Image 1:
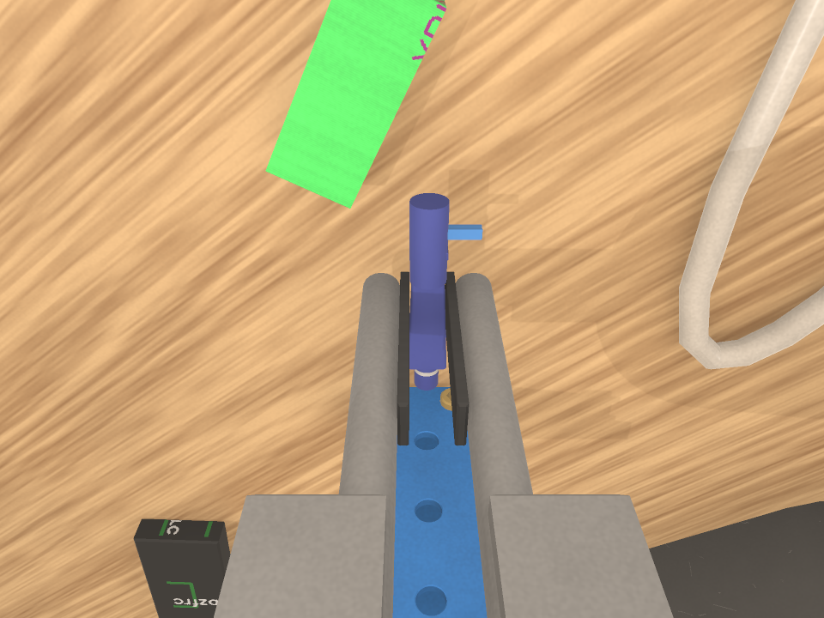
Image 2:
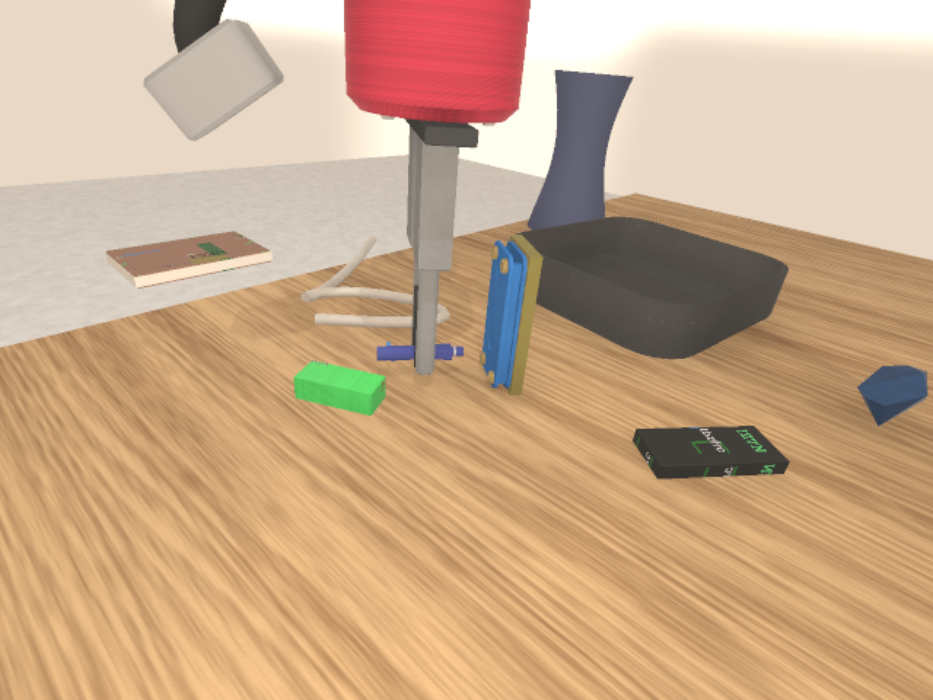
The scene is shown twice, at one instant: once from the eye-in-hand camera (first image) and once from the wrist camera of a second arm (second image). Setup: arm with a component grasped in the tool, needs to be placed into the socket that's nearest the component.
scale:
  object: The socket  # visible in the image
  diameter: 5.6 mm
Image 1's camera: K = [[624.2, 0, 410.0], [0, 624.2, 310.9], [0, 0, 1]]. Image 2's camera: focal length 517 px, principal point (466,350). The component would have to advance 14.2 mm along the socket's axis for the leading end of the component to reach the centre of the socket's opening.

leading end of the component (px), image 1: (426,382)
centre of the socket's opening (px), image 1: (426,440)
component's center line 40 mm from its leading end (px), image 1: (429,223)
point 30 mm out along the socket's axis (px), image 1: (428,337)
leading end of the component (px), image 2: (462,351)
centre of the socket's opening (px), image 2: (489,343)
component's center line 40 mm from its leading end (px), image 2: (386,353)
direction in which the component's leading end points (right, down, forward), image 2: [0.98, -0.03, 0.21]
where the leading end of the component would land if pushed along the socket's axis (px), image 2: (489,350)
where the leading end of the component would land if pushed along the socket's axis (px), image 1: (425,427)

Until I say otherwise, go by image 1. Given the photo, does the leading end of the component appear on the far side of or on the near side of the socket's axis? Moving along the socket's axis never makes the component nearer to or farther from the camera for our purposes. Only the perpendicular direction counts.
far side

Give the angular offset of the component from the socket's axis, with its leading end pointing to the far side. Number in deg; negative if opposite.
0
